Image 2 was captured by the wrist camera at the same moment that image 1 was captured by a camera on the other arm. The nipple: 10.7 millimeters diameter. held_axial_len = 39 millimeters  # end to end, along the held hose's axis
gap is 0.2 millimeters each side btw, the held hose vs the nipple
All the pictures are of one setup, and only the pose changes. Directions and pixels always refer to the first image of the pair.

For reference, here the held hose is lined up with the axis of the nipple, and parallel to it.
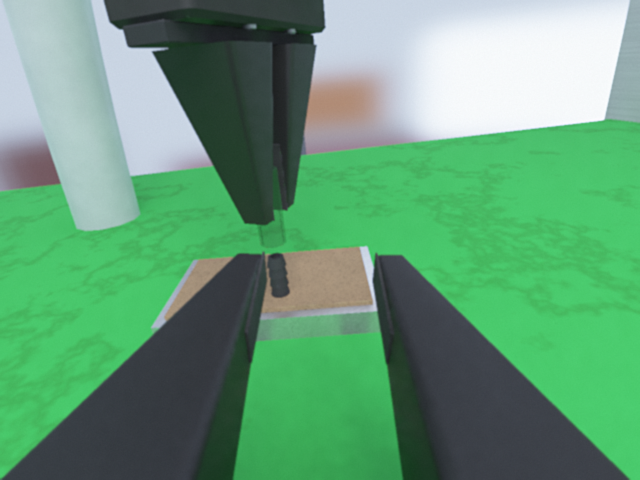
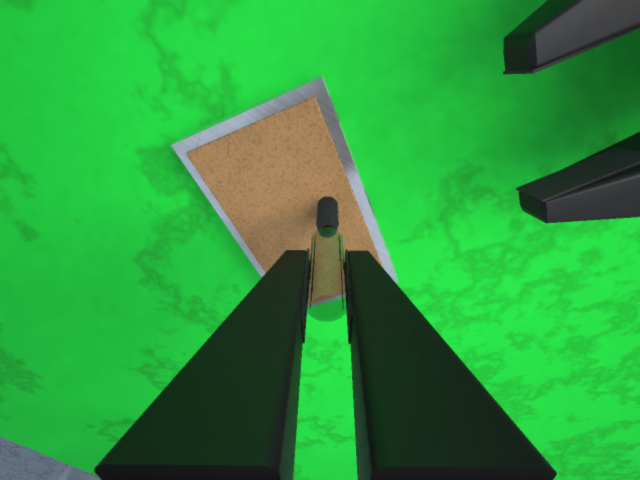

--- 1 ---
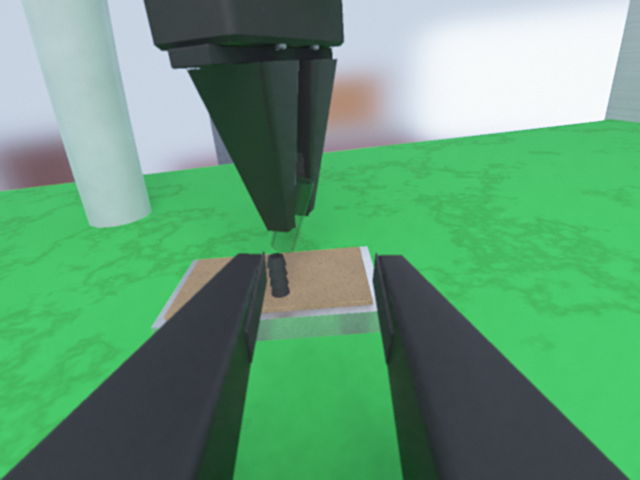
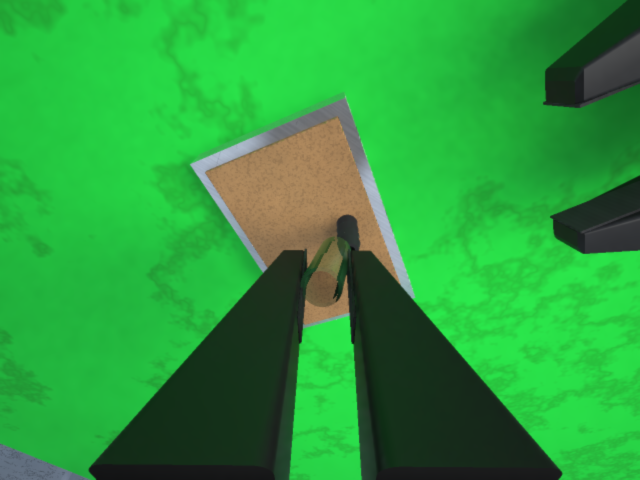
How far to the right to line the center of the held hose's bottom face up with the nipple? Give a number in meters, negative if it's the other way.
-0.0044
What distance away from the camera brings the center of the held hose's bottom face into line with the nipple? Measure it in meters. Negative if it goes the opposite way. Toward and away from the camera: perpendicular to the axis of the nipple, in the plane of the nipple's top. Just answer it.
-0.0047
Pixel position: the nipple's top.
[275, 256]
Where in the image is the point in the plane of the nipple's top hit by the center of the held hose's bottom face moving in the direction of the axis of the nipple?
[283, 251]

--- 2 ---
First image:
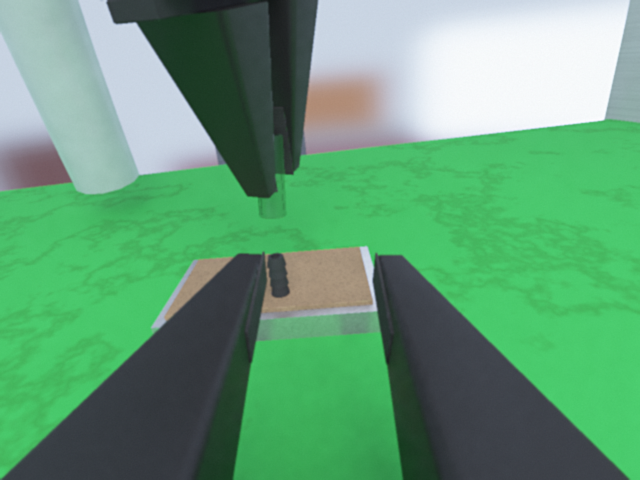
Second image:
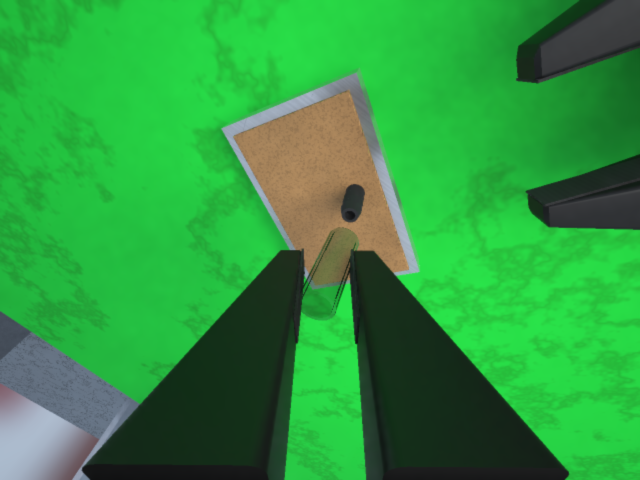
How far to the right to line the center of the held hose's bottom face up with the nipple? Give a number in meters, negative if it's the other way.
-0.0017
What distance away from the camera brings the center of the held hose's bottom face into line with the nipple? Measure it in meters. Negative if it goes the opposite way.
0.0012
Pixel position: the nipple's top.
[275, 256]
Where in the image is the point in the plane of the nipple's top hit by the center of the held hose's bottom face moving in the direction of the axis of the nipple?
[278, 256]

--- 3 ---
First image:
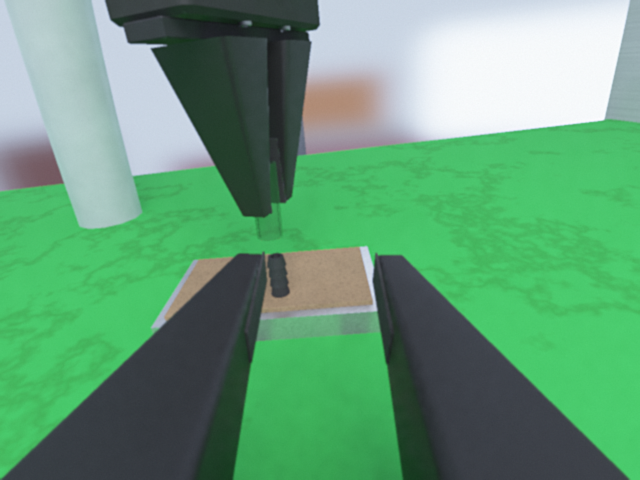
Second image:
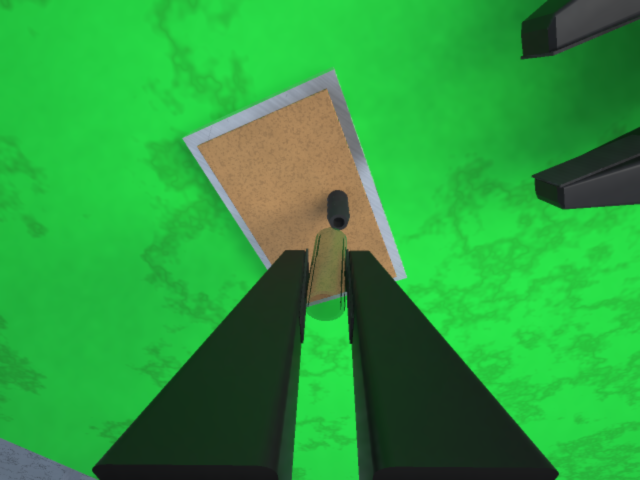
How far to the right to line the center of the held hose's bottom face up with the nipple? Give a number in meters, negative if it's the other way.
0.0011
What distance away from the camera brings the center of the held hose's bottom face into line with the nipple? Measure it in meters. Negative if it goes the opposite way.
-0.0047
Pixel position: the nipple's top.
[275, 256]
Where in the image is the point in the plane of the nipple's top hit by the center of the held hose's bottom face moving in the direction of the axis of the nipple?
[272, 252]

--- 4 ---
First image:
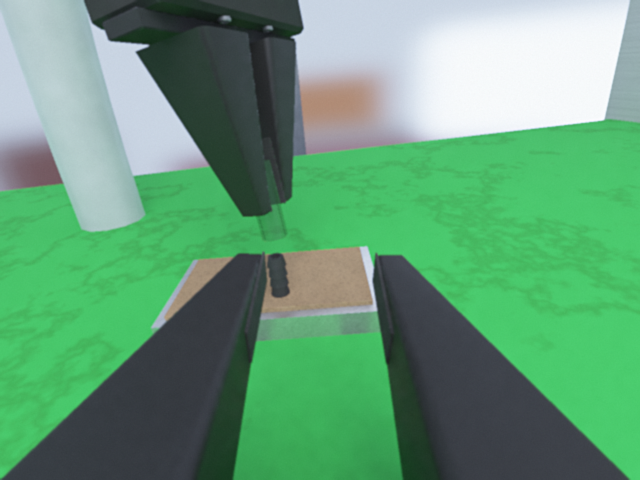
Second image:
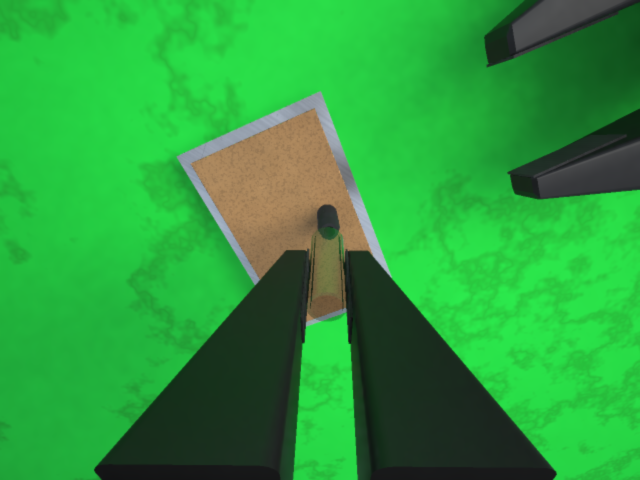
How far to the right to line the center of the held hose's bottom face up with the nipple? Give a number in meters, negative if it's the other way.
-0.0014
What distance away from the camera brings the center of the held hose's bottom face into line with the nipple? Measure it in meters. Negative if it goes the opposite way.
-0.0007
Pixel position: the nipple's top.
[275, 256]
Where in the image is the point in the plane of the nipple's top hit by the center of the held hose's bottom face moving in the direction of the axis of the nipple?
[277, 255]

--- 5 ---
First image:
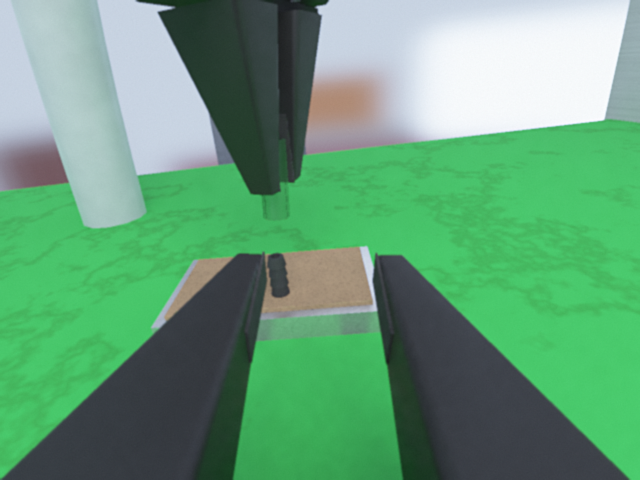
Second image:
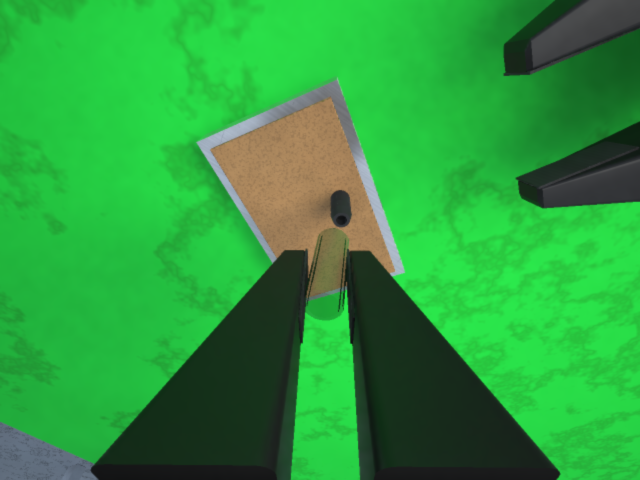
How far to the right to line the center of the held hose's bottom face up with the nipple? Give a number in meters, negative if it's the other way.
-0.0036
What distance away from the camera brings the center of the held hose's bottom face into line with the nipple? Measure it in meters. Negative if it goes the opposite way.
-0.0028
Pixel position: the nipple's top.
[275, 256]
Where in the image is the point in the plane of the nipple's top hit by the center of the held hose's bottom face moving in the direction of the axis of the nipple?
[281, 252]
